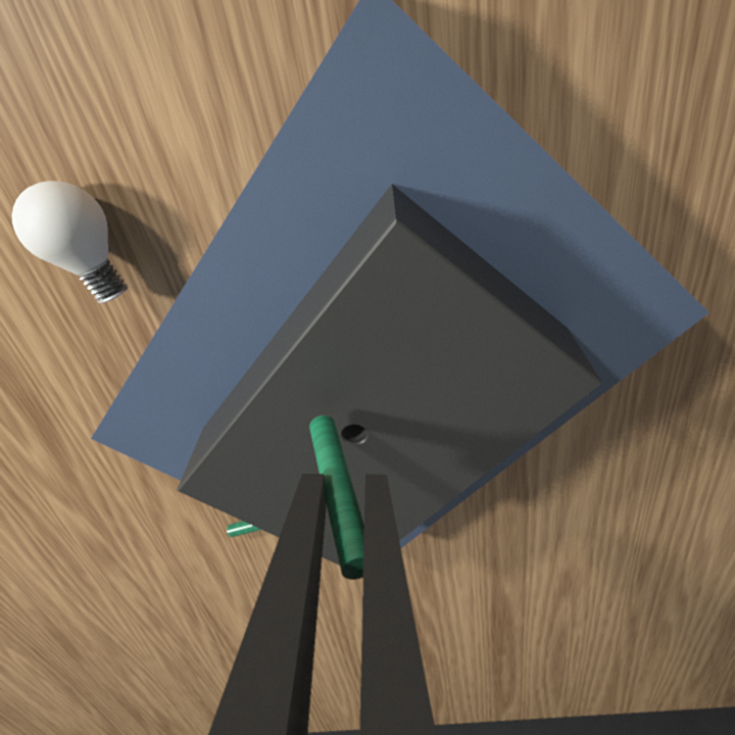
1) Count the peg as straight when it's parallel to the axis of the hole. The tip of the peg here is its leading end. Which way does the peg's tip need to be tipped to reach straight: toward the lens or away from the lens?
Toward the lens, by 2°.
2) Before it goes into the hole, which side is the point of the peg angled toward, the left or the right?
It's angled toward the left.
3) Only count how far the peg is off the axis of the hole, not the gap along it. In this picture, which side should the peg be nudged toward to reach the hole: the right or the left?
It should be nudged toward the right.
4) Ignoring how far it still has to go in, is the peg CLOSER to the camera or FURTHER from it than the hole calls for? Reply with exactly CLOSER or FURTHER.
CLOSER
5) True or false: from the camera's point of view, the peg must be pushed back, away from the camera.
True
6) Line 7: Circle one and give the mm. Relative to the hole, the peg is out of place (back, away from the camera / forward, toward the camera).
Forward, toward the camera, 8.2 mm
